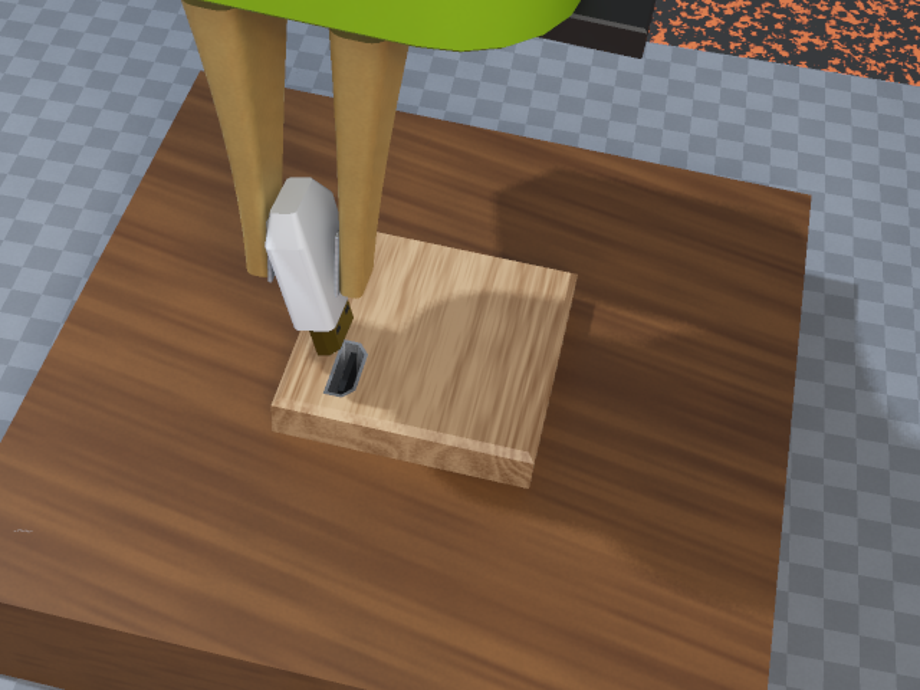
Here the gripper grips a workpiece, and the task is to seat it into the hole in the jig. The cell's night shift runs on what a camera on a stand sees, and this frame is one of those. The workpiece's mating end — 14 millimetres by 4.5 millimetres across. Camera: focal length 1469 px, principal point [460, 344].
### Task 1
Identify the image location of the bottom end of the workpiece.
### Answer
[337, 333]

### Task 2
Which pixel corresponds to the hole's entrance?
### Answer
[347, 369]

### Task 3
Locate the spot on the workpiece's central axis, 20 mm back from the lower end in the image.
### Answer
[313, 262]

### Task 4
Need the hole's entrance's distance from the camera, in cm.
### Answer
32.2 cm

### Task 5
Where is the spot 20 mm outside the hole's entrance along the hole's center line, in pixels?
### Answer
[349, 308]

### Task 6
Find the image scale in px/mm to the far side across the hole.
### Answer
3.5

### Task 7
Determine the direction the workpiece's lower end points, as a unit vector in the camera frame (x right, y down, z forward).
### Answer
[0.19, 0.72, 0.66]

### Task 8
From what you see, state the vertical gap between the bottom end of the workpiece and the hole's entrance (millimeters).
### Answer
11.6

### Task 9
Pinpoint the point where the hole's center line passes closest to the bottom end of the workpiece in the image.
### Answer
[348, 334]

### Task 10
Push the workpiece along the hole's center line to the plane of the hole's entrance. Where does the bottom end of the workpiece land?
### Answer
[337, 368]

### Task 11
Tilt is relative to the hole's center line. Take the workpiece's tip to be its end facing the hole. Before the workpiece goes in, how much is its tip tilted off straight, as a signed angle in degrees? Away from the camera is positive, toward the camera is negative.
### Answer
-8°

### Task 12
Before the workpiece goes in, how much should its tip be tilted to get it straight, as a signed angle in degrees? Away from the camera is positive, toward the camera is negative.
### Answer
+8°

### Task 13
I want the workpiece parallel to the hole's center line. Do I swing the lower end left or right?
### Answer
Left

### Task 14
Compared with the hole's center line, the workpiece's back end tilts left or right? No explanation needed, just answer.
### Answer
Left
